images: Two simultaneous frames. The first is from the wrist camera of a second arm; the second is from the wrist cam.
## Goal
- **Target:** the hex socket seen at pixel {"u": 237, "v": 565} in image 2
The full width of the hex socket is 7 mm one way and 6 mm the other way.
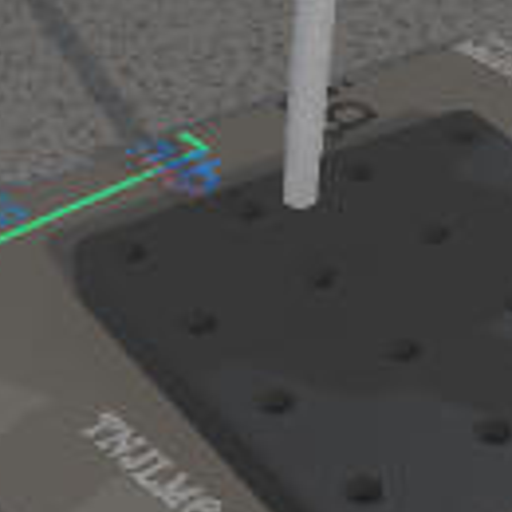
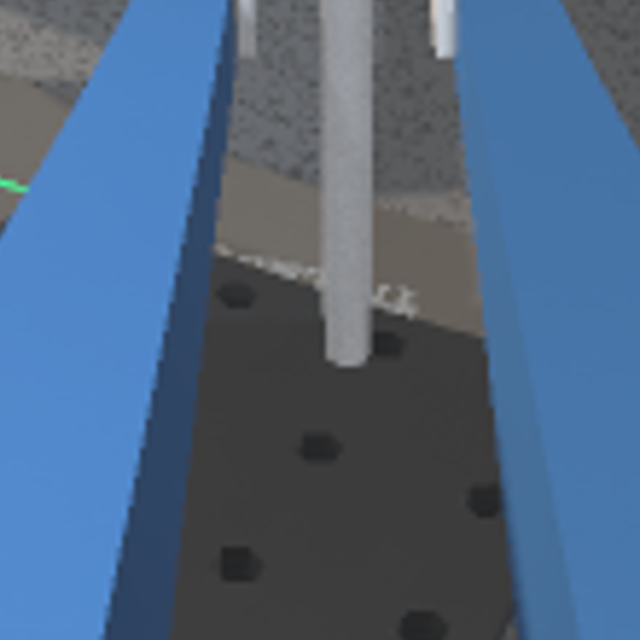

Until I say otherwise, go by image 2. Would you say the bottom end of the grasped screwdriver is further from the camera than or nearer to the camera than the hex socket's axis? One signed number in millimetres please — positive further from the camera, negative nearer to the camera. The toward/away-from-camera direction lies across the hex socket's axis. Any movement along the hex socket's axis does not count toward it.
27
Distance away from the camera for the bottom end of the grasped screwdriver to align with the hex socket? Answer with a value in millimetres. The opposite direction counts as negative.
-27
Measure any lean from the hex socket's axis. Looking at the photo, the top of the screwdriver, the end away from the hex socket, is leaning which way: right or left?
left
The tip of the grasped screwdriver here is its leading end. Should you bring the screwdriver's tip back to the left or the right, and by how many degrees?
The left, 5.0°
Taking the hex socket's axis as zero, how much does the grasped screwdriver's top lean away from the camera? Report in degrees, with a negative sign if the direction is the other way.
2.2
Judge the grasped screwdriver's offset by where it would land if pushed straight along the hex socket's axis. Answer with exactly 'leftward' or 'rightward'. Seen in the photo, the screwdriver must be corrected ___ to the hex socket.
leftward
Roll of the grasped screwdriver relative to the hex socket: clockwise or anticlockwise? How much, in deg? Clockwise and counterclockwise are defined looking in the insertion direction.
Unclear from this view: probably between 8.0° clockwise and 31.0° anticlockwise. A closer look or another angle would help.
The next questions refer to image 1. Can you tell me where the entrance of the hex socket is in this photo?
(433, 233)
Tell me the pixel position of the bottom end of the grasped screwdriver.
(299, 199)
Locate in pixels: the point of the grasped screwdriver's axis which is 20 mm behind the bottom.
(307, 99)
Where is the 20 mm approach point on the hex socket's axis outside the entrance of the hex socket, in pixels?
(442, 137)
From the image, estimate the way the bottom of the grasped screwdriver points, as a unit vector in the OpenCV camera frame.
[-0.04, 0.69, 0.72]
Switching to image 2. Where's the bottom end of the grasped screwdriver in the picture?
(347, 355)
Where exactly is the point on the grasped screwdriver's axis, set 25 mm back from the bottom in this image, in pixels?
(347, 217)
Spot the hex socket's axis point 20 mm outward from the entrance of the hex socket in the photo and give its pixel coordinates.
(245, 474)
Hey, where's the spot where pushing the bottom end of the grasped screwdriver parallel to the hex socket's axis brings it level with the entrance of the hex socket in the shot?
(337, 432)
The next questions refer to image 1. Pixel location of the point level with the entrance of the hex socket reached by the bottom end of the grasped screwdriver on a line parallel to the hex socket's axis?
(297, 280)
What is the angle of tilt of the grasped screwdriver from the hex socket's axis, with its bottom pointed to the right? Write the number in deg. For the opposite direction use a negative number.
-3.0
